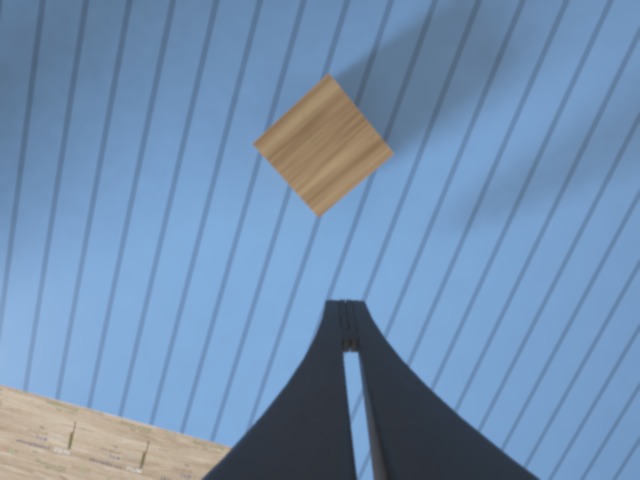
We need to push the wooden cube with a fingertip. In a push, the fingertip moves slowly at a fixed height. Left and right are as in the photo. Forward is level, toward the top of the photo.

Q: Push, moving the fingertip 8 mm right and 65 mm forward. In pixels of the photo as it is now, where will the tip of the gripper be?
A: (369, 134)

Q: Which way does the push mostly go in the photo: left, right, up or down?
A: up

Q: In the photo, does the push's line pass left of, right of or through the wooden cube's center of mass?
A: Right of it

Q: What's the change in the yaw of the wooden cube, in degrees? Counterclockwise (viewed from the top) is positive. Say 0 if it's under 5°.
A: 28

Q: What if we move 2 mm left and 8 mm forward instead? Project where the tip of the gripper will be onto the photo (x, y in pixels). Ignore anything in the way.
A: (341, 284)

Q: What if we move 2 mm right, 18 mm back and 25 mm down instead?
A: (347, 316)

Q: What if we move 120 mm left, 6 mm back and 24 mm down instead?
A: (76, 293)

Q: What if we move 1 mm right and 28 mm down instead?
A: (343, 278)

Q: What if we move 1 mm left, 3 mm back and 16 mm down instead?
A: (339, 294)

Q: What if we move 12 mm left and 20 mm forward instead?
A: (315, 254)

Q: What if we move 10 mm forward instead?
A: (345, 280)
